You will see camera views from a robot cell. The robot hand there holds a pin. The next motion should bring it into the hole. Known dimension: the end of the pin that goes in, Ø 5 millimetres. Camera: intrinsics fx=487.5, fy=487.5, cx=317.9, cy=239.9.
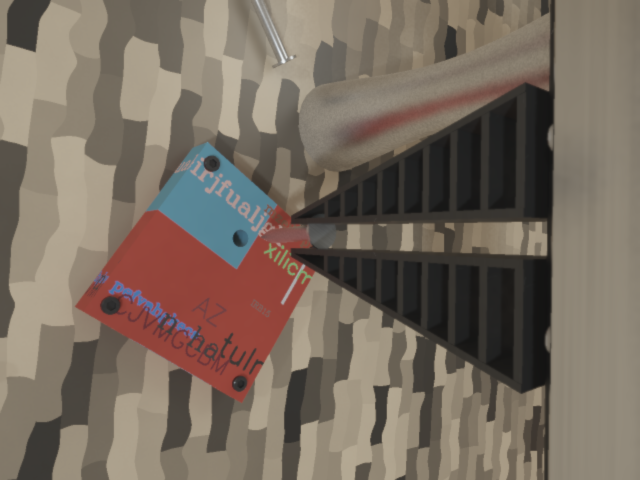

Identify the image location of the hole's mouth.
(240, 238)

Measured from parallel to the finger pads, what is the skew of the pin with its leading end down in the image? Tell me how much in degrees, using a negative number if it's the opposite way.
3.2

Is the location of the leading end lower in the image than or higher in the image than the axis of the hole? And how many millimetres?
0.4 mm higher

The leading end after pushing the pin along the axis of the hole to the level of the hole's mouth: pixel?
(250, 237)

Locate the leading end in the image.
(261, 237)

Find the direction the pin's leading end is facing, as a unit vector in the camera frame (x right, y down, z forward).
[-0.62, 0.04, 0.78]

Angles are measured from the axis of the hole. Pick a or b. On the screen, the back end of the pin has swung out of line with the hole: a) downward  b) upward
b

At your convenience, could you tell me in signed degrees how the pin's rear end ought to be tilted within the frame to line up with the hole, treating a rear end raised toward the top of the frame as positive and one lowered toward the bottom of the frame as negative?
-2.5°

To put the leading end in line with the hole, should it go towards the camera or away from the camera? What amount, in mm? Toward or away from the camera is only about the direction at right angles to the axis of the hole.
4.2 mm towards

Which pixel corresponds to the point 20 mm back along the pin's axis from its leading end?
(293, 234)

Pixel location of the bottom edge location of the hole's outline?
(240, 247)

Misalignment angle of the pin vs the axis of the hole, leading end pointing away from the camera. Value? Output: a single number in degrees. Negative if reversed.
-1.3
